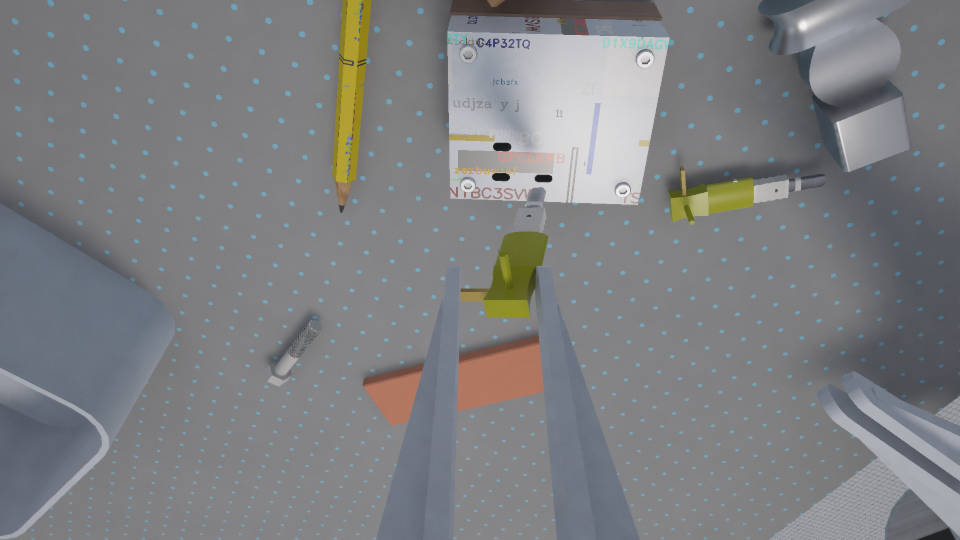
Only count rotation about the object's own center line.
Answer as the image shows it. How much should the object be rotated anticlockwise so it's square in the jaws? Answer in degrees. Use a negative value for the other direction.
-10

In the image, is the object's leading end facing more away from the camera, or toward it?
Away
